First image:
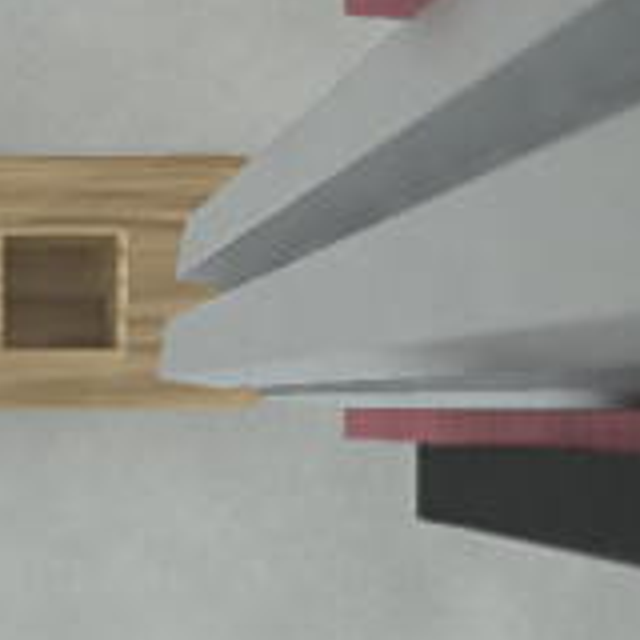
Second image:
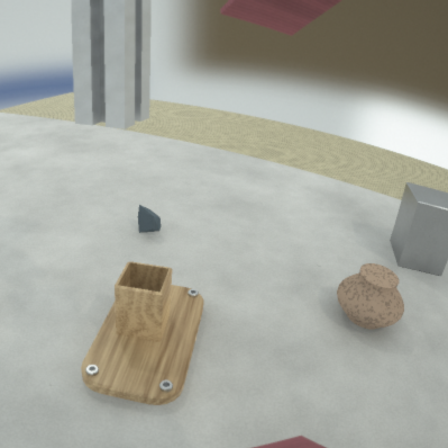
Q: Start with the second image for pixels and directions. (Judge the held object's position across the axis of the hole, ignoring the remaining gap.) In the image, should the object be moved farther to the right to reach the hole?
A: Yes
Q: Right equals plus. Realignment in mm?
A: 9.3 mm
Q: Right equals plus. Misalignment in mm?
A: -9.3 mm
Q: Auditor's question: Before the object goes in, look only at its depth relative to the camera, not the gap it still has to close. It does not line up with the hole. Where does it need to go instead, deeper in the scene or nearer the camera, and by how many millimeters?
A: Deeper in the scene, 13.1 mm
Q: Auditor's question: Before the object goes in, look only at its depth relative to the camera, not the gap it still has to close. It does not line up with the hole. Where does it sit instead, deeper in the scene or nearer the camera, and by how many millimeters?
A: Nearer the camera, 13.1 mm
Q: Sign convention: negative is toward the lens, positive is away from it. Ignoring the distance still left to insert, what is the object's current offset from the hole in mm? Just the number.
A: -13.1
